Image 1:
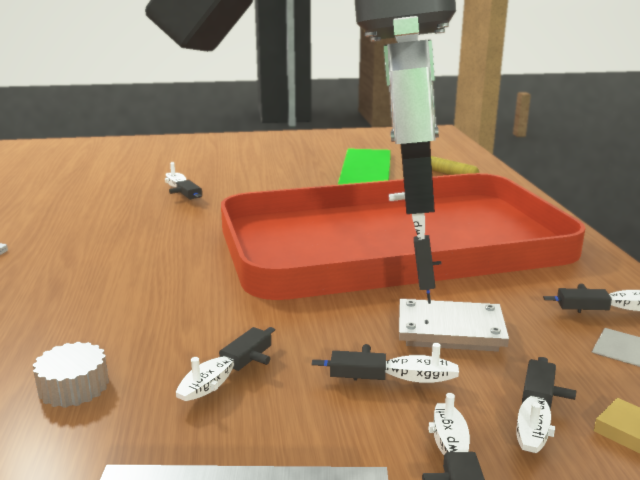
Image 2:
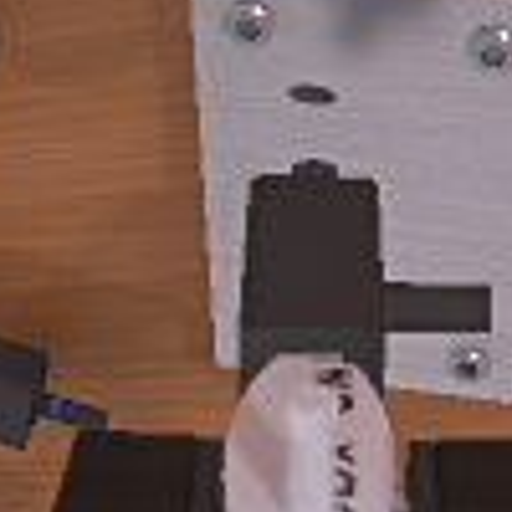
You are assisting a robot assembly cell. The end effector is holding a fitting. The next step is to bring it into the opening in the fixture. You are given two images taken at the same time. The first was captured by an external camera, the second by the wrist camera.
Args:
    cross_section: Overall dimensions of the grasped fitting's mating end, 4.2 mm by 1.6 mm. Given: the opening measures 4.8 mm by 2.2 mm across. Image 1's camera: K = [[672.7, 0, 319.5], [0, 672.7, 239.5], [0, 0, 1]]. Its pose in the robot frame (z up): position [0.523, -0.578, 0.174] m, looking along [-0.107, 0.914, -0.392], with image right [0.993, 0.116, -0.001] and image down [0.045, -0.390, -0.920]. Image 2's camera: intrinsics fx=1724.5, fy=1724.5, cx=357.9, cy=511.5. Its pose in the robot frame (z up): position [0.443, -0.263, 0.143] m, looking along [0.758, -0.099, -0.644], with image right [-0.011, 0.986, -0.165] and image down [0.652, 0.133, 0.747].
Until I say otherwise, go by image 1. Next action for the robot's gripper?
Swing the fitting's tail end 11 deg to the right and 10 deg nearer to the camera, pivoting on its leading end. Move the fitting 1 mm to the left and 2 mm nearer to the camera. Then guide it straight in.
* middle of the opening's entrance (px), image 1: x=426, y=321
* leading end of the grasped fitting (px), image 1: x=429, y=302
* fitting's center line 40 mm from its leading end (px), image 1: x=419, y=222
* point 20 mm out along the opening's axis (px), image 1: x=429, y=285
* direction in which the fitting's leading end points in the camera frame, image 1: [0.15, 0.97, 0.20]
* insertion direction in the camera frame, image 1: [0.00, 0.92, 0.39]
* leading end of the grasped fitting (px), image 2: x=314, y=167
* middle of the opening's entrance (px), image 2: x=312, y=95
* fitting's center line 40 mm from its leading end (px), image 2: x=310, y=427
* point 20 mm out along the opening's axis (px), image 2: x=270, y=230
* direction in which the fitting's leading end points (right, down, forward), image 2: [-0.01, -0.63, 0.77]
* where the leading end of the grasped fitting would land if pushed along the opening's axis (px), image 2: x=332, y=105
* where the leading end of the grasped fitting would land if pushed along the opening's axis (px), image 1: x=428, y=320
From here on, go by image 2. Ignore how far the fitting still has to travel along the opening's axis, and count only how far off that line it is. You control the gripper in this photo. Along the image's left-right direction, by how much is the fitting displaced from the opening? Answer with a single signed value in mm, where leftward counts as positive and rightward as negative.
-2 mm
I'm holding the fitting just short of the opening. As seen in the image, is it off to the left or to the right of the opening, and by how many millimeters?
To the right, 2 mm
